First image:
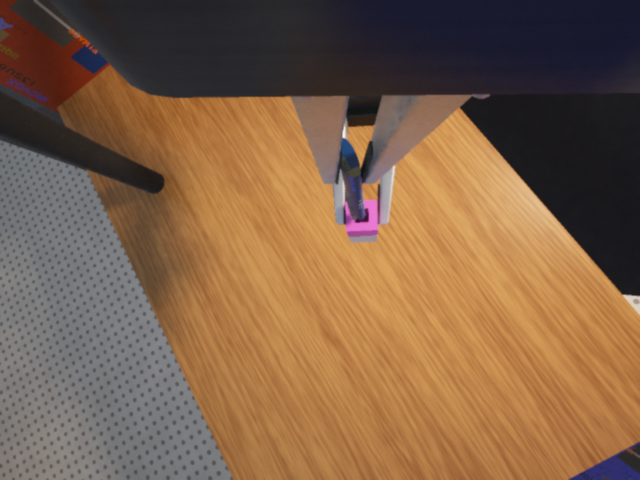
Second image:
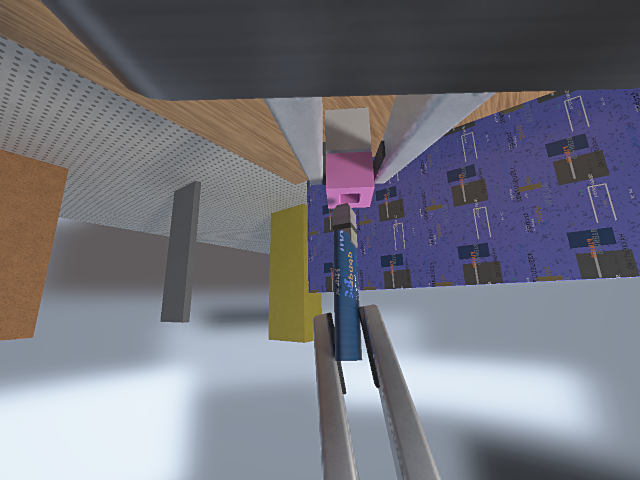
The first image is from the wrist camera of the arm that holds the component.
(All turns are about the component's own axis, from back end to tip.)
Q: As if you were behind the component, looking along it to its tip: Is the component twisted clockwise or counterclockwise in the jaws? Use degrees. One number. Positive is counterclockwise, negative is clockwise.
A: 18
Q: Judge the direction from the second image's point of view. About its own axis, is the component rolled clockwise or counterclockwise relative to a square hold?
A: counterclockwise
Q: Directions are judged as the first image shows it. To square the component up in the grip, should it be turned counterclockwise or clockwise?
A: clockwise
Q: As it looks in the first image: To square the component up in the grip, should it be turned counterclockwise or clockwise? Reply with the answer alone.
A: clockwise
